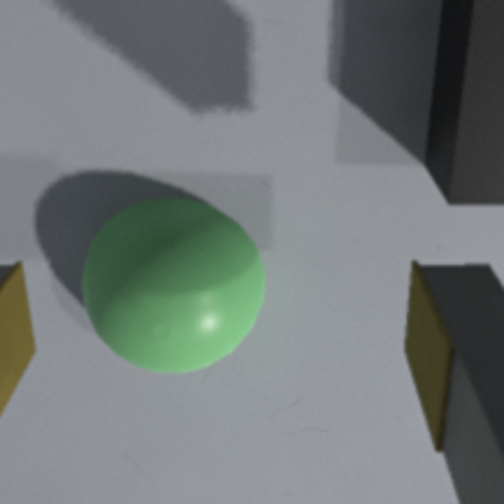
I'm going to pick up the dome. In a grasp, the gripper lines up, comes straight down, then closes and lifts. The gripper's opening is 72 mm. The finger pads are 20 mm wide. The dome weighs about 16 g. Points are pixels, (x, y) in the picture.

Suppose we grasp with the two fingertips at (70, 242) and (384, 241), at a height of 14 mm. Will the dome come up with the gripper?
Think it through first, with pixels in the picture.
Way in: clear.
The fingers overlap it by 8 mm from their tips.
They meet a corner or a slope.
That's too steep for friction to hold.
Answer: No
